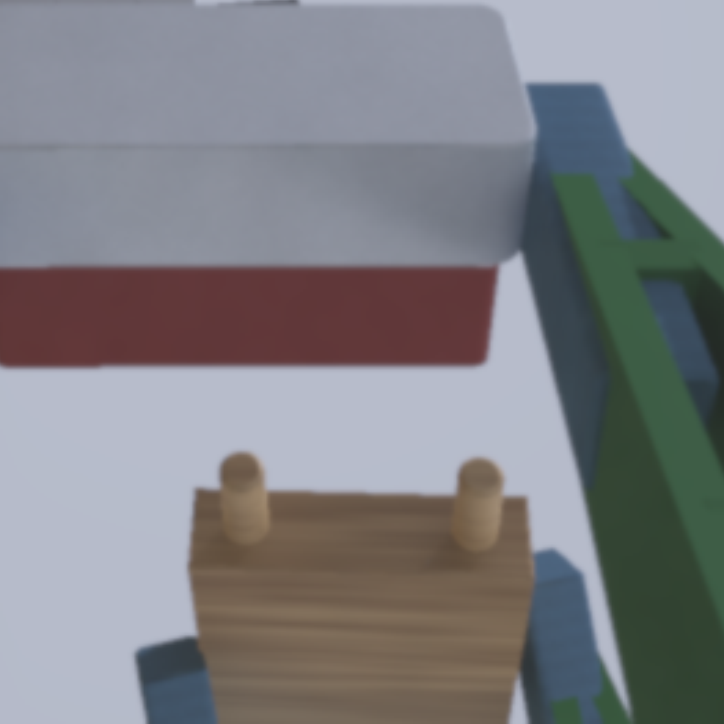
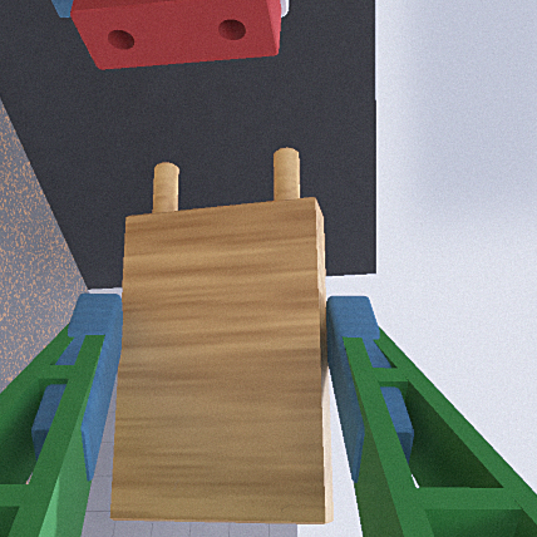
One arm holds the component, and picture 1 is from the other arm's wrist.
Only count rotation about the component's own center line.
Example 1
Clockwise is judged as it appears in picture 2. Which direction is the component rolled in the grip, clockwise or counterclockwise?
Counterclockwise
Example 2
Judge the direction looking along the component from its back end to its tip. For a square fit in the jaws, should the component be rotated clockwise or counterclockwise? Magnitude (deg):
Clockwise, 16°
